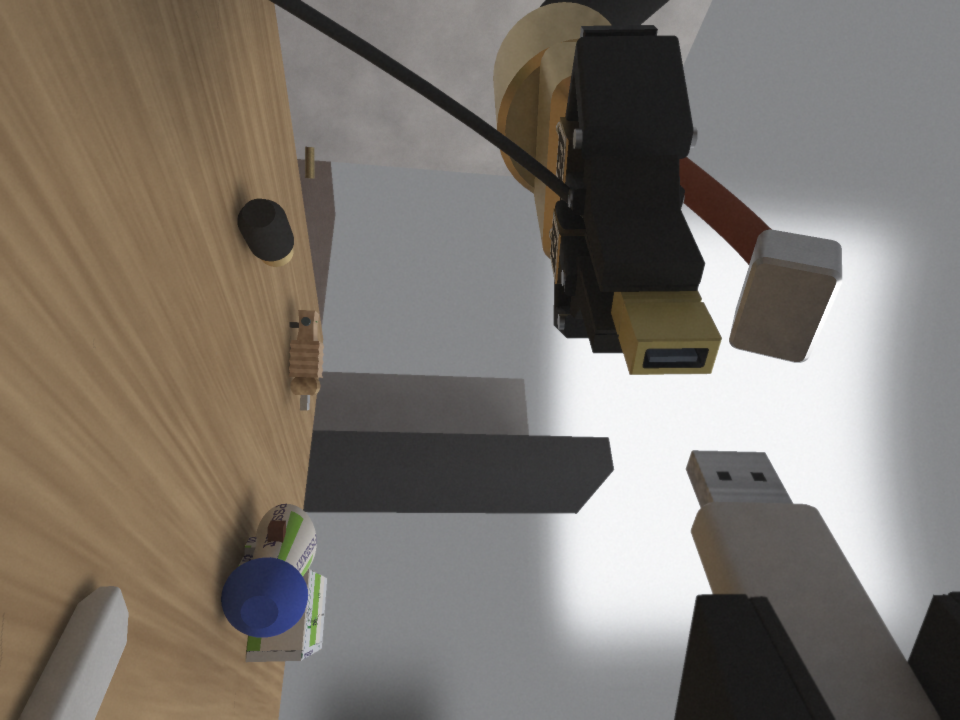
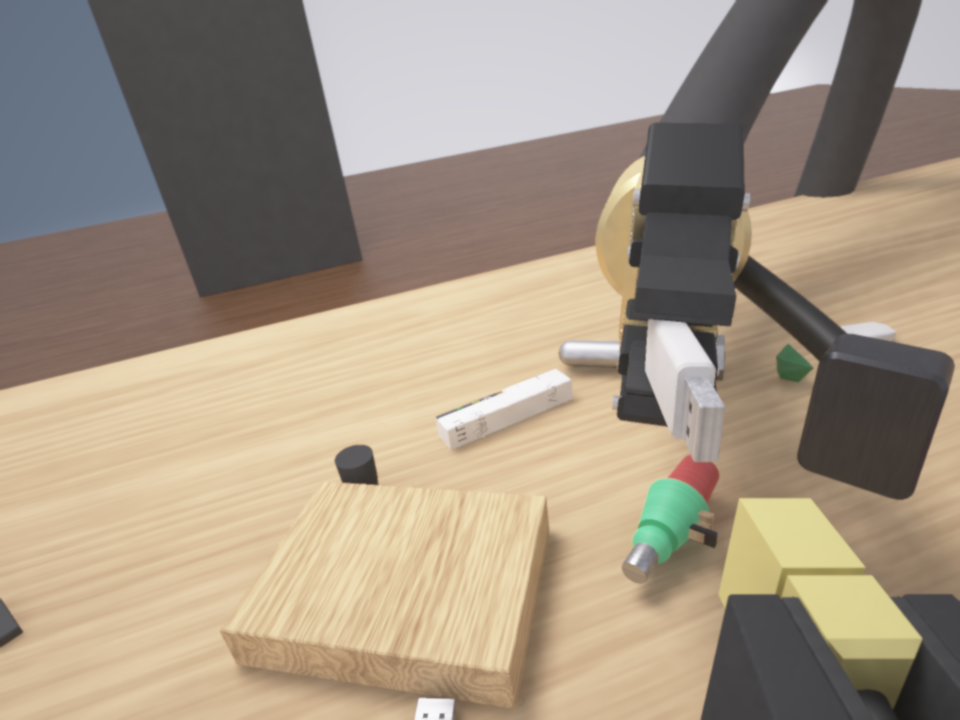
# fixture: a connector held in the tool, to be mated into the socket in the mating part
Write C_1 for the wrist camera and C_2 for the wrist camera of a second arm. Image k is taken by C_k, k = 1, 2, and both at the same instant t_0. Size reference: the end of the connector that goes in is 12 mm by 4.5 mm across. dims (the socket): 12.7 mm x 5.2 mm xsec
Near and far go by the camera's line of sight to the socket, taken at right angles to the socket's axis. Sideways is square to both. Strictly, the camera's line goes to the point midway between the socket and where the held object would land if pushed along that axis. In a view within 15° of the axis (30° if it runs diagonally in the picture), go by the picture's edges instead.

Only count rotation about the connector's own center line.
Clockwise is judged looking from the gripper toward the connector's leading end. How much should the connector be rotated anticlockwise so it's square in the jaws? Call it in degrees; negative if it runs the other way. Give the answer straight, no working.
3
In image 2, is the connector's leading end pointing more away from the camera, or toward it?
Toward
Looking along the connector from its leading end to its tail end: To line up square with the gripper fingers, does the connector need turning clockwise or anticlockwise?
Clockwise
